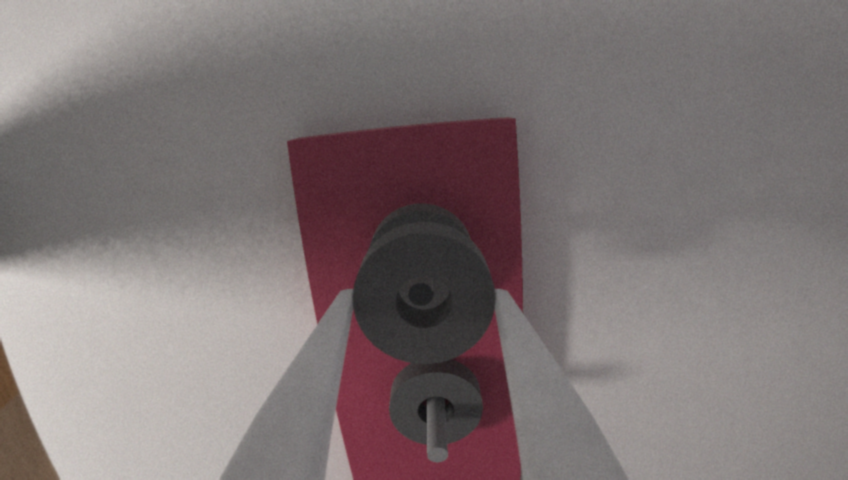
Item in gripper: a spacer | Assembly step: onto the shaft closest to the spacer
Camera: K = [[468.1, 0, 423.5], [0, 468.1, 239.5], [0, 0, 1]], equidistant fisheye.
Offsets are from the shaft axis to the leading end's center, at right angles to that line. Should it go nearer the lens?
No

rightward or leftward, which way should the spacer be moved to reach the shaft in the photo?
leftward
